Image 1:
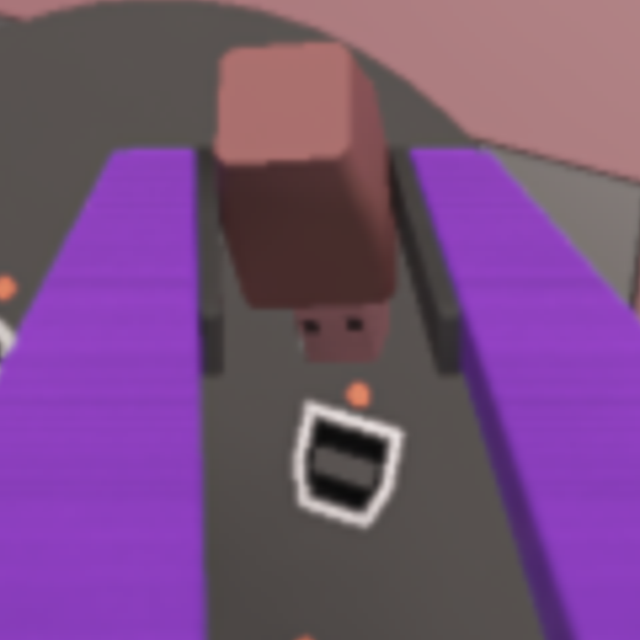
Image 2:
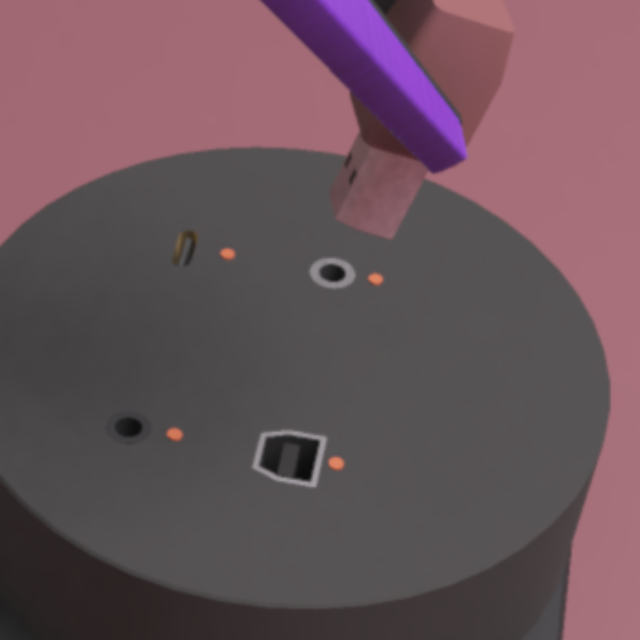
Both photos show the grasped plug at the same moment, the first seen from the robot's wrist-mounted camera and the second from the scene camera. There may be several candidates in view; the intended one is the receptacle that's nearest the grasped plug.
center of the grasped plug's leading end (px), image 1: (343,321)
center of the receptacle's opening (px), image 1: (344,465)
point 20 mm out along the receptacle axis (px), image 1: (337,431)
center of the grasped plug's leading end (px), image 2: (358,214)
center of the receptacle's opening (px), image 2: (289,456)
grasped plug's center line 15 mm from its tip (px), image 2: (411,110)
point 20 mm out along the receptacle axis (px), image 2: (302,353)
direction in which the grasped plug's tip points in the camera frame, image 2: [-0.35, 0.68, 0.64]
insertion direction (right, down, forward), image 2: [-0.04, 0.63, 0.78]
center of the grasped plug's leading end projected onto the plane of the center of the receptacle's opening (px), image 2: (321,463)
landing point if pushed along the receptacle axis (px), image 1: (356,417)
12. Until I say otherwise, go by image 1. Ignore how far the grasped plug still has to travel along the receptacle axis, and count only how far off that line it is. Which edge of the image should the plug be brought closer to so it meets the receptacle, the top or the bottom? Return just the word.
bottom
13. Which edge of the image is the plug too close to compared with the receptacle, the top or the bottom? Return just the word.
top
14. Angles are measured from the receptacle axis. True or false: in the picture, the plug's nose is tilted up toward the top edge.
False
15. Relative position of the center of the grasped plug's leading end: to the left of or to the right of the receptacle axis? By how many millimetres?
1.5 mm right
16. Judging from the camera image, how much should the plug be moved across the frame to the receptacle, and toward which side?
1.5 mm toward the left
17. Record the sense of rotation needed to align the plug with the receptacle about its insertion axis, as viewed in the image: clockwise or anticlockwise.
clockwise
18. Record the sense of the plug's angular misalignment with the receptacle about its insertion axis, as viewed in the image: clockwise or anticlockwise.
anticlockwise
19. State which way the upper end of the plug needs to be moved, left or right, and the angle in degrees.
Right, 6 degrees
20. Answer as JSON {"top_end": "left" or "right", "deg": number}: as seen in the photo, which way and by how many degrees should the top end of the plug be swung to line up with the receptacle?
{"top_end": "right", "deg": 6}
